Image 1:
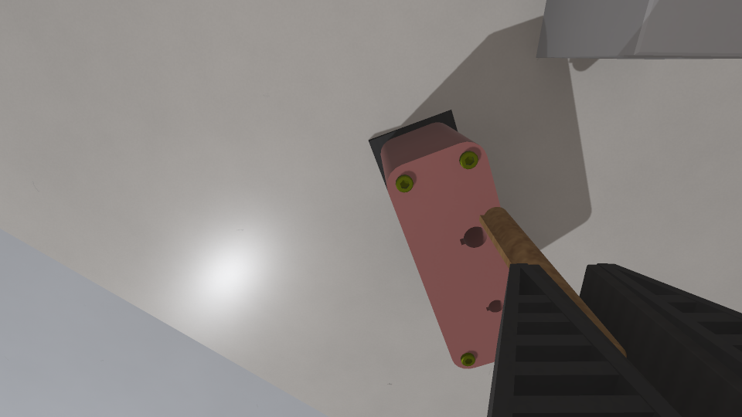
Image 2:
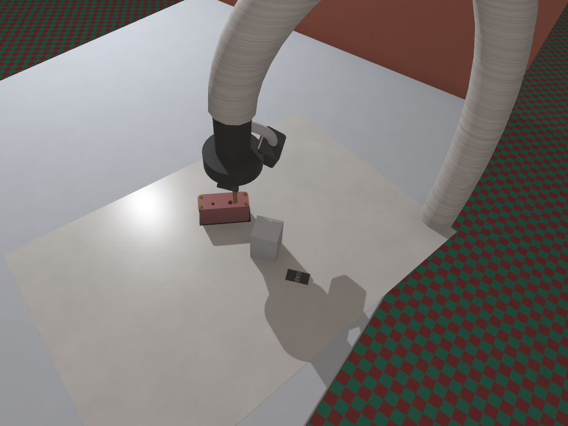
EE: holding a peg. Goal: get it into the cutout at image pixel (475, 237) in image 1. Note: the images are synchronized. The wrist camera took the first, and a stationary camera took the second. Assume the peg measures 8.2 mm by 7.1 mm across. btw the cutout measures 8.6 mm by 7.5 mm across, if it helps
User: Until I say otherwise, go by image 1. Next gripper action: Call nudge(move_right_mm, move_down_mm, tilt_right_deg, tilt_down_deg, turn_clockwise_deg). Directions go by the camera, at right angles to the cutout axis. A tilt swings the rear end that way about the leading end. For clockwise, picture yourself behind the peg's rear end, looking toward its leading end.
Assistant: nudge(-2.6, 9.8, 3, -1, -21)
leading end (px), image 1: [495, 217]
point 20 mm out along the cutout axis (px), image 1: [497, 269]
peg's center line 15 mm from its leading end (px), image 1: [513, 242]
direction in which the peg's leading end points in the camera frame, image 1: [0.03, -0.38, 0.92]
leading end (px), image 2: [235, 202]
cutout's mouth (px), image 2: [230, 202]
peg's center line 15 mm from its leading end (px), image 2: [235, 196]
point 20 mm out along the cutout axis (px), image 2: [229, 195]
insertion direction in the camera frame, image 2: [-0.07, 0.55, 0.83]
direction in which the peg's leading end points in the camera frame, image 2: [-0.06, 0.59, 0.80]
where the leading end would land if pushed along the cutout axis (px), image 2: [235, 205]
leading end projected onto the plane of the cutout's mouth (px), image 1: [487, 208]
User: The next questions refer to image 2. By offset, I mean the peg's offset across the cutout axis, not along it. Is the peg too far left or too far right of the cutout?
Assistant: right
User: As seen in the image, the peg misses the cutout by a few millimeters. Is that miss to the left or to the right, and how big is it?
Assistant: To the right, 8.3 mm
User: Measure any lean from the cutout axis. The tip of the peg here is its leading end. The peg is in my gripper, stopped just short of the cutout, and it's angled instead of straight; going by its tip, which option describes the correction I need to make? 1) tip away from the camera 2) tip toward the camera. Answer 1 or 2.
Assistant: 1
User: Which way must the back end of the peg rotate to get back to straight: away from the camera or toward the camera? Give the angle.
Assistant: Toward the camera, 3°
